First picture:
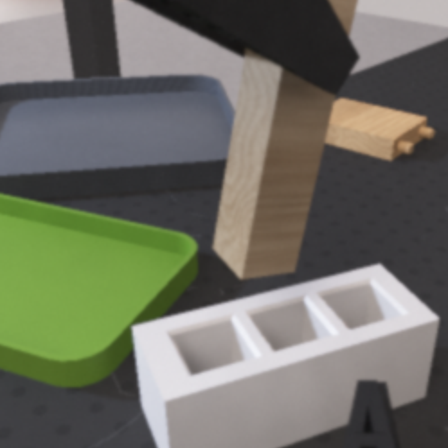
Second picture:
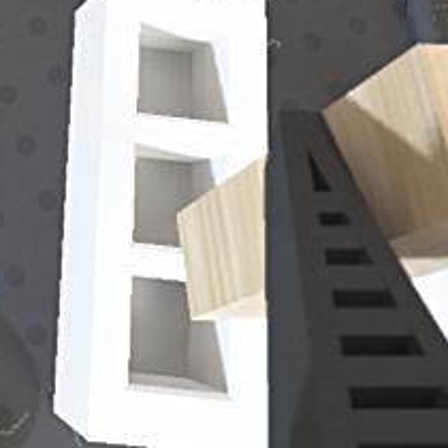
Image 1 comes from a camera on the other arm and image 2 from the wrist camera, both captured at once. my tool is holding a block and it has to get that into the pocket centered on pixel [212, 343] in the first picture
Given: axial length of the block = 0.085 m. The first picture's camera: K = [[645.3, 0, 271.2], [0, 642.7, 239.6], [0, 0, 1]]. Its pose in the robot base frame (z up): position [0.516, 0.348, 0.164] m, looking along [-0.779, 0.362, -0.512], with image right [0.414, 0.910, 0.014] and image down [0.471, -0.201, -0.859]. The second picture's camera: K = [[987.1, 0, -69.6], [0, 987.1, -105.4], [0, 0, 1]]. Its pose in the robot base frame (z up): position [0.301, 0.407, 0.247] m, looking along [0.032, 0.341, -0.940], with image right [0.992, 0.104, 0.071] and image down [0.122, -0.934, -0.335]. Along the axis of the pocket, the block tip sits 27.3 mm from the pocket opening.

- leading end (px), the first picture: (253, 260)
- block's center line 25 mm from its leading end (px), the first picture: (268, 182)
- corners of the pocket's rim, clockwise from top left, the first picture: (171, 332), (231, 316), (256, 354), (191, 372)
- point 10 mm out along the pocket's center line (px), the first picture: (211, 317)
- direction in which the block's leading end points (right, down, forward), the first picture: [-0.18, 0.88, 0.44]
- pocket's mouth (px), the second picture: (181, 334)
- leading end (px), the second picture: (231, 265)
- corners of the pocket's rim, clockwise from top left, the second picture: (132, 274), (231, 285), (230, 395), (129, 384)
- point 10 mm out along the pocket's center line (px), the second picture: (197, 338)
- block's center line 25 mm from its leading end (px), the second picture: (288, 237)
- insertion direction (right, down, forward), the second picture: [-0.07, 0.33, 0.94]
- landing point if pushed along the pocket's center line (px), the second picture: (184, 263)
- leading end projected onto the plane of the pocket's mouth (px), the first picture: (253, 332)
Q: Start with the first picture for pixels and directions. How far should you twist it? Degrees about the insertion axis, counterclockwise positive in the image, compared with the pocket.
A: -6
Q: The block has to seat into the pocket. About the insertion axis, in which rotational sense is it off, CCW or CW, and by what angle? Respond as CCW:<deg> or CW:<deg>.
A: CCW:6
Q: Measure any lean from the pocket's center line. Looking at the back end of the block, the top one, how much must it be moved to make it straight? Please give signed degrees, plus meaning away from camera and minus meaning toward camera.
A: -3°
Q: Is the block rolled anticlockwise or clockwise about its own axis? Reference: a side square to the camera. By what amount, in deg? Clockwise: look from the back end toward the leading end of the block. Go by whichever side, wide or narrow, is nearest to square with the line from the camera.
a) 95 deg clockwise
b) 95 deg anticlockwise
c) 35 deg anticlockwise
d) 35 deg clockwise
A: c
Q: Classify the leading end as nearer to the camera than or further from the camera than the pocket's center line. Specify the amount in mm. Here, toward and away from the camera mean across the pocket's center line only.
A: 4.4 mm further
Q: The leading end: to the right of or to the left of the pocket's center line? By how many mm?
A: 12.7 mm right
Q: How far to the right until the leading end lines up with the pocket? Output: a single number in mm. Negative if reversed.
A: -12.7
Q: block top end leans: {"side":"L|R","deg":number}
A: {"side":"R","deg":10}
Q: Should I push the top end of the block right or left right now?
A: Left
